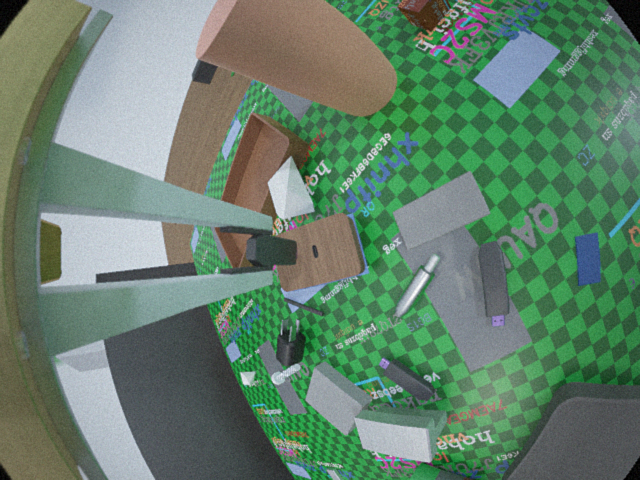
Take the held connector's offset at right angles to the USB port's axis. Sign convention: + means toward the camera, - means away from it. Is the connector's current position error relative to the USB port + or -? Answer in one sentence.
The error is -.

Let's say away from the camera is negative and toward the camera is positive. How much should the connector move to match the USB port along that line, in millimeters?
+2.8 mm

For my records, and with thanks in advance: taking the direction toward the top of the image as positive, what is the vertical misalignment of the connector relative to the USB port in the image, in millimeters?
-1.6 mm

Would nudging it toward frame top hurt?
No

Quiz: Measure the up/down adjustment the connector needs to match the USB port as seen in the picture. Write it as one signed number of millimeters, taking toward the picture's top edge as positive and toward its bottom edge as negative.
+1.6 mm

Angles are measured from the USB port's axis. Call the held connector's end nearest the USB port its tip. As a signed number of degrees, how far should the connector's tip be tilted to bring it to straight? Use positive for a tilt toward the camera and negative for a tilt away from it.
+3°

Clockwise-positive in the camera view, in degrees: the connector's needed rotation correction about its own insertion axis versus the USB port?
-15°

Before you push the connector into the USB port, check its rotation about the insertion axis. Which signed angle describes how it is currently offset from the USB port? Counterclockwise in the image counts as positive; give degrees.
-15°
